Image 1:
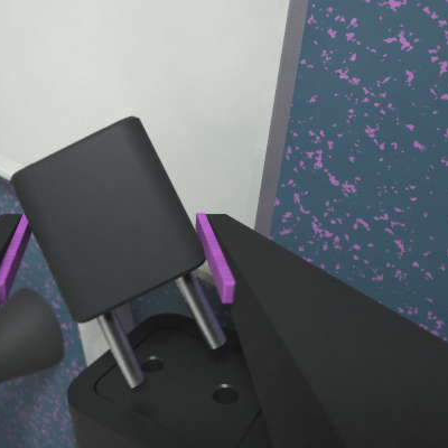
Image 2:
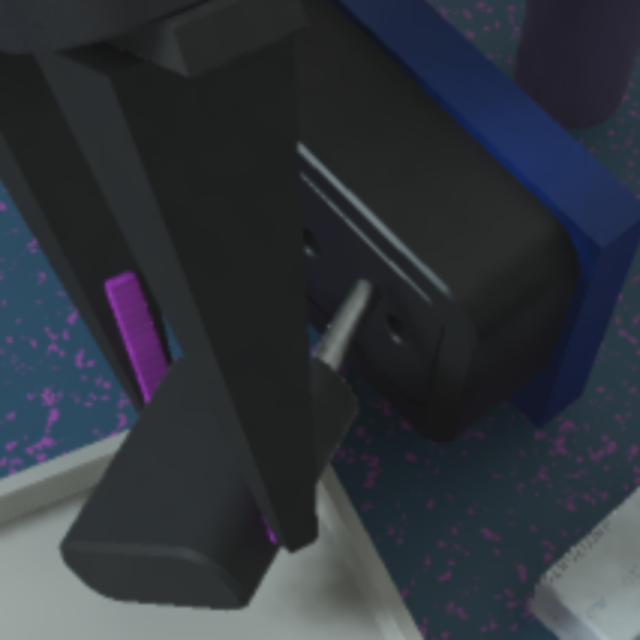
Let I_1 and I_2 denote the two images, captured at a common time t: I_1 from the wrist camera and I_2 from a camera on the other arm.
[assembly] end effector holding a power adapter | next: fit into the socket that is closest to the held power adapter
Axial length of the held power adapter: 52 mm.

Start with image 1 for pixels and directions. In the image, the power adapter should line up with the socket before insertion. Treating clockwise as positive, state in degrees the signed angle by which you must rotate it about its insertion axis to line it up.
+42°
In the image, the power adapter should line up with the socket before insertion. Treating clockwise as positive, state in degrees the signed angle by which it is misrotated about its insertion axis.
-42°
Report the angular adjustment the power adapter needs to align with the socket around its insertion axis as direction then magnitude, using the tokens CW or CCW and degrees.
CW 42
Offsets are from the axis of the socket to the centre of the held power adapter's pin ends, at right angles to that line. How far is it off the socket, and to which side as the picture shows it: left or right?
1 mm to the left
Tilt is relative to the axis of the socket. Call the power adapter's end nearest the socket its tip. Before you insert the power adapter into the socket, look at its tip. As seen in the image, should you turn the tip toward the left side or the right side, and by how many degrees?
The left side, 17 degrees
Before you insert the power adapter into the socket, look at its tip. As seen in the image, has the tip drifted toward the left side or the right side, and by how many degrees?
The right side, 17 degrees
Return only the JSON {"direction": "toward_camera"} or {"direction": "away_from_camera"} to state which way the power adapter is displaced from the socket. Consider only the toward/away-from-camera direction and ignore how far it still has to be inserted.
{"direction": "toward_camera"}
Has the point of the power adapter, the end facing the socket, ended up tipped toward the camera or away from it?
Toward the camera
